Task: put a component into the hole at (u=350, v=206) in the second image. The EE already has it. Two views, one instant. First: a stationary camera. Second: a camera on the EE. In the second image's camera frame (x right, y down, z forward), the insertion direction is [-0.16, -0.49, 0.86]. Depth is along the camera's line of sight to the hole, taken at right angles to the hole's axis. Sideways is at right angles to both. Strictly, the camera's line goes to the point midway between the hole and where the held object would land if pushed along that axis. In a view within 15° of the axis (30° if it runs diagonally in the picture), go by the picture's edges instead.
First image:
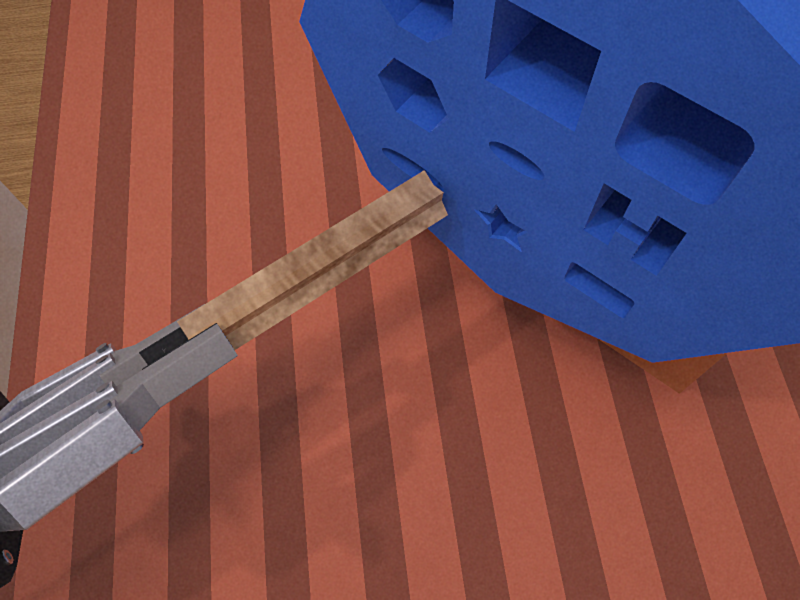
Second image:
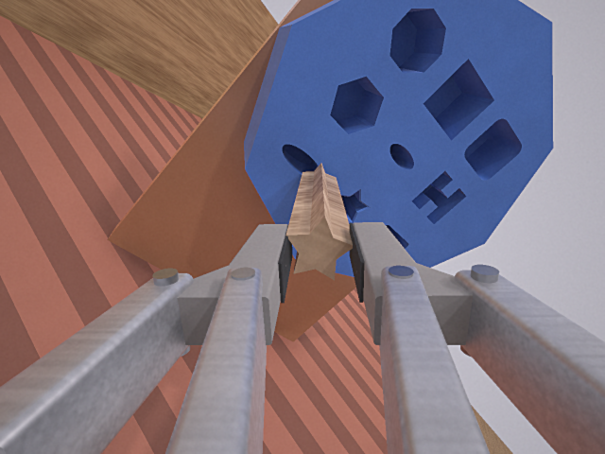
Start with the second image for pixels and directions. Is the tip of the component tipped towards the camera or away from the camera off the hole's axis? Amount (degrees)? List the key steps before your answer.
Tip at (318, 180)
50 mm back along its center line: (318, 202)
If it were straight, that would be at (341, 222)
The difference has a component of 26.6 px towards the camera
At about 2.0 px/mm, that's 26.6 / 2.0 = 13.3 mm
Its back end leans asin(13.3 / 50) = 15° that way, so its tip points away from the camera
Answer: 15° away
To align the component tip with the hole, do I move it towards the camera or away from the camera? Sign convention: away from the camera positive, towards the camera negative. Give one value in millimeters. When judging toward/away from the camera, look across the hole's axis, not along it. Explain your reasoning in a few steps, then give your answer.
The second image: tip at (318, 180), hole at (350, 206)
The first image: tip at (433, 193), hole at (501, 227)
Let g be the gap along the axis, d the offset away from the second image's camera, and s the offset to the right in the second image
s ≈ -8.0 mm
In the second image it looks -22.4 mm out along the axis: 0.52 g + 0.85 d + 0.03 s = -22.4
In the first image it looks 6.4 mm out along the axis: 0.88 g - 0.47 s = 6.4
Solving: g = 3.0 mm, d = -27.9 mm
Answer: 27.9
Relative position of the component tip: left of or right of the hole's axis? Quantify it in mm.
8.0 mm left
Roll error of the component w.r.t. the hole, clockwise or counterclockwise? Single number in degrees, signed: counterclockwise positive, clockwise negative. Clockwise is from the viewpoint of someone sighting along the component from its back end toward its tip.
17
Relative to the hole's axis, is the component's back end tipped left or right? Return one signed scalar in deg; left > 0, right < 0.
4
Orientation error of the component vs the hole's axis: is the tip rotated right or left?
Right
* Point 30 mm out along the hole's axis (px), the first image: (452, 285)
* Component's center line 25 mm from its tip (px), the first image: (378, 226)
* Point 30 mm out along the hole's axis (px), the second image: (366, 230)
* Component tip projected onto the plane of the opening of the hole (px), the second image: (317, 178)
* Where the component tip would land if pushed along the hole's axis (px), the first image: (438, 187)
